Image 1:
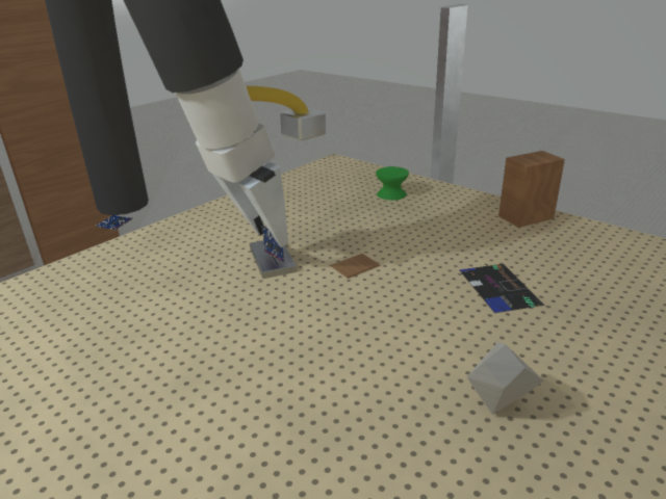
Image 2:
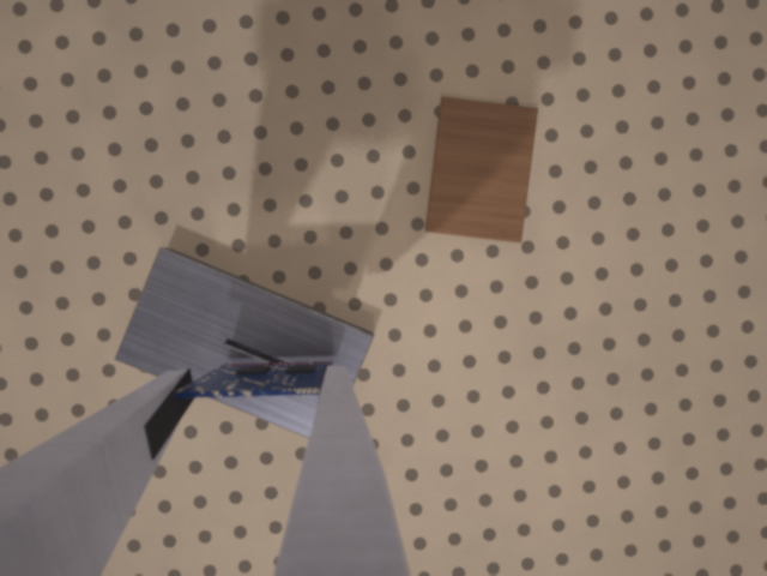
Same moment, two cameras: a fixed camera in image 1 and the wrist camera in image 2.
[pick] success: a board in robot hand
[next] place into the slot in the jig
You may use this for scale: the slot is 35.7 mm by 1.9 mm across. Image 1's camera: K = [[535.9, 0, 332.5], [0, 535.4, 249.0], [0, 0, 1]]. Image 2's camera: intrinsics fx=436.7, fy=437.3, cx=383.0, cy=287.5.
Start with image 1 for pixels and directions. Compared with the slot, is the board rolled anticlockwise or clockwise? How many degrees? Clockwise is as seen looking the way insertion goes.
Anticlockwise, 24°
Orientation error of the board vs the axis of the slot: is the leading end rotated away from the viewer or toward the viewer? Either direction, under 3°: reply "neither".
neither
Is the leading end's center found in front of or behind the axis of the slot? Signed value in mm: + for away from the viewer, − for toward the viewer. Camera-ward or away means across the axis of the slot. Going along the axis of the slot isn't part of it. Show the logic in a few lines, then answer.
Image 1: leading end at (274, 256), slot at (274, 258)
Image 2: leading end at (278, 364), slot at (276, 362)
Let g be the gap along the axis, d the offset away from image 1's camera, and s the offset to the right in image 1
s ≈ 0.5 mm
In image 1 it looks 1.8 mm out along the axis: 0.87 g + 0.48 d = 1.8
In image 2 it looks 1.0 mm across the axis (down is positive): -0.97 d - 0.26 s = 1.0
Solving: g = 2.7 mm, d = -1.2 mm
So: -1.2
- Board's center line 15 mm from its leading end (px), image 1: (273, 245)
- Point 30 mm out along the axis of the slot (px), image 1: (271, 235)
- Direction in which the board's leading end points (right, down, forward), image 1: [0.03, 0.88, 0.48]
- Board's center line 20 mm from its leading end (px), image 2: (262, 379)
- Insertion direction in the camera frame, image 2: [-0.02, -0.03, 1.00]
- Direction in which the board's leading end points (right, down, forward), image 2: [-0.02, -0.03, 1.00]
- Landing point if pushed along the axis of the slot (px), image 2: (280, 363)
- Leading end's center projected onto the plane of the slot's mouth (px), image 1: (274, 258)
